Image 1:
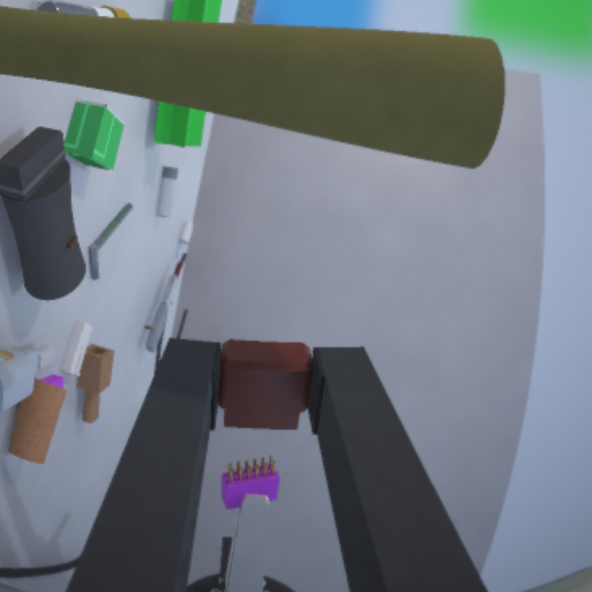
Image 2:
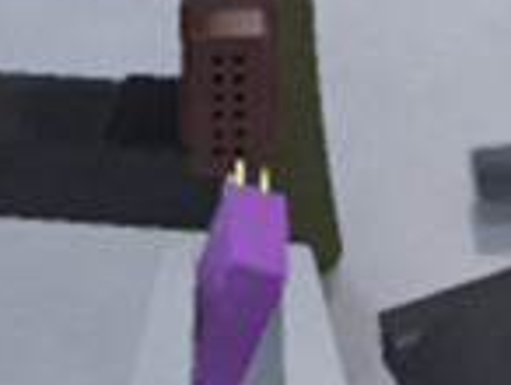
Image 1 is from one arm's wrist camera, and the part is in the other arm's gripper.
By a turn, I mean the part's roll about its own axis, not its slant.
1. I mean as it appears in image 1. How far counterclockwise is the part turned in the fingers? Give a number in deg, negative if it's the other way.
+19

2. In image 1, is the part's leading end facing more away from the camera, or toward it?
toward

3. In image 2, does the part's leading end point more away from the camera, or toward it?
away

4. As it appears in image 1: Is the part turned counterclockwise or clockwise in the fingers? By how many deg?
counterclockwise, 19°

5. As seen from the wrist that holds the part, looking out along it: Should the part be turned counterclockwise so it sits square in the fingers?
yes

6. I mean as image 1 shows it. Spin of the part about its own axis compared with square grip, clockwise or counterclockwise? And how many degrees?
counterclockwise, 19°
